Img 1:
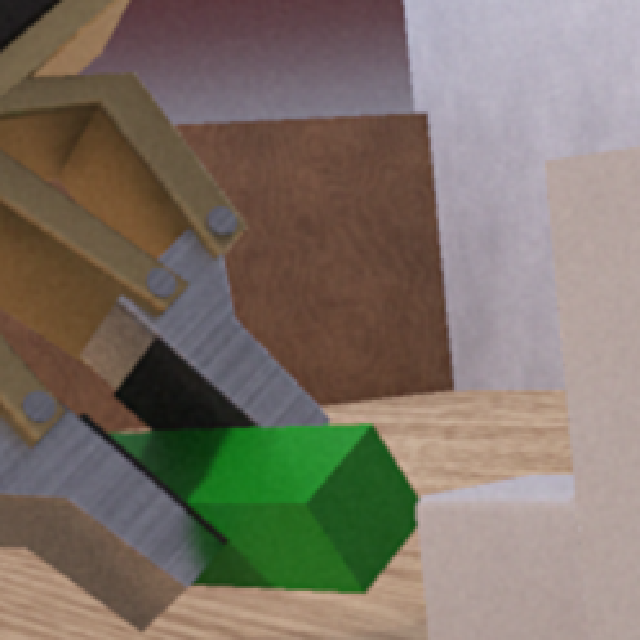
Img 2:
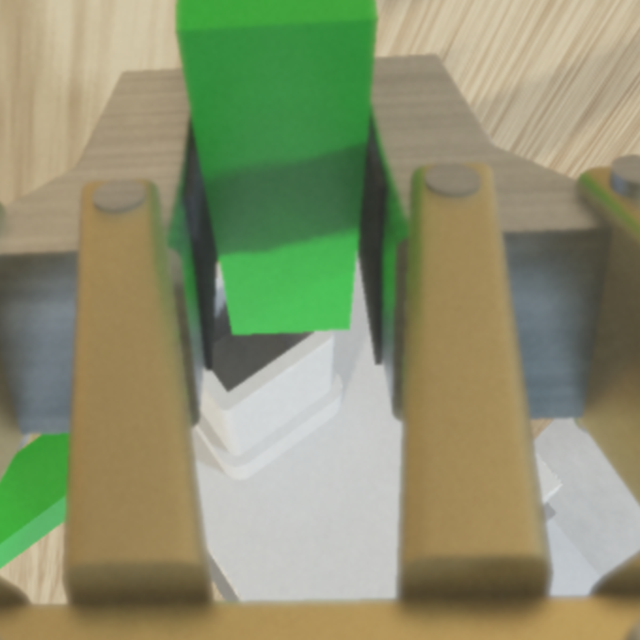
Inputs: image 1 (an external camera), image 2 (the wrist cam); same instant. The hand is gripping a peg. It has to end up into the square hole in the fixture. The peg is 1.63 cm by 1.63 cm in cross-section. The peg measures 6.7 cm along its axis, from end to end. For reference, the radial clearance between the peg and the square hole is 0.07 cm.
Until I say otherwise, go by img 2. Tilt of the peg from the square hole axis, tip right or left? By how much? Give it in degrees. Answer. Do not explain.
0 degrees
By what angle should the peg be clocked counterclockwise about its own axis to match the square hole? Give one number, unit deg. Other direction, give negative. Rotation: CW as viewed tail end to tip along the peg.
34
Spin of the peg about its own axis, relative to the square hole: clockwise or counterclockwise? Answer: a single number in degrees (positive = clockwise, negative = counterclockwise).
34
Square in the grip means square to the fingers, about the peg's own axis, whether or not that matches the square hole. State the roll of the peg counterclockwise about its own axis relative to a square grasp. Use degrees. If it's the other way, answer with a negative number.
0
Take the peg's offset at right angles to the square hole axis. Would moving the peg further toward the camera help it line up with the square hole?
No
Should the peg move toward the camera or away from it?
away
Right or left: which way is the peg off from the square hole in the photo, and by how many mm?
Right, 8.1 mm
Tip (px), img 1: [369, 508]
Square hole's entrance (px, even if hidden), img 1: [487, 577]
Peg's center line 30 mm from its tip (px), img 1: [226, 507]
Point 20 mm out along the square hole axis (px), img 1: [376, 573]
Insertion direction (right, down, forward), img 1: [0.71, -0.03, -0.70]
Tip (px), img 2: [288, 278]
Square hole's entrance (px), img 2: [241, 321]
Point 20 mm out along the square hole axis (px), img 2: [232, 271]
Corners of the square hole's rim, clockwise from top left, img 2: [169, 310], [253, 255], [314, 332], [227, 393]
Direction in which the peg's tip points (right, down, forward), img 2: [0.09, 0.53, 0.85]
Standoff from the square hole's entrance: 25.2 mm
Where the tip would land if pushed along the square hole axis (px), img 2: [291, 342]
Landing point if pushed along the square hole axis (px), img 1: [506, 509]
